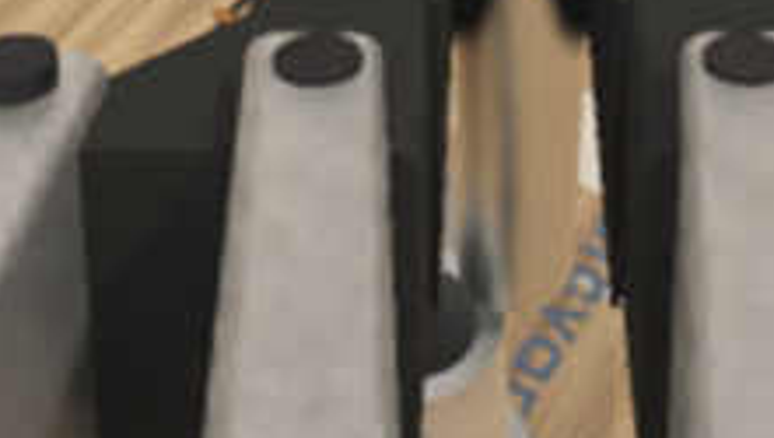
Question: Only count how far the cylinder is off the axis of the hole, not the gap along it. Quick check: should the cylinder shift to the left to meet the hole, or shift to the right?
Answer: It should shift to the left.
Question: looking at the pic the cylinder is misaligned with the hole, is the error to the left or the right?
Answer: to the right
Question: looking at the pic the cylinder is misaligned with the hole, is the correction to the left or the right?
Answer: to the left
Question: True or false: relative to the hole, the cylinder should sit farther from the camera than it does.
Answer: False
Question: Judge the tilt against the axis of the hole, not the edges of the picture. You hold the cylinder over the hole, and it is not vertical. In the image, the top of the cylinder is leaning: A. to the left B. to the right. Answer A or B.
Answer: B
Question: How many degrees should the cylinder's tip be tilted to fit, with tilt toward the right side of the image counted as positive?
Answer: 2°
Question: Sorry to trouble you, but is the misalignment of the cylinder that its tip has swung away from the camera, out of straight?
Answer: Yes
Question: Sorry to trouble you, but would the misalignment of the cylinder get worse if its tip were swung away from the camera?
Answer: Yes
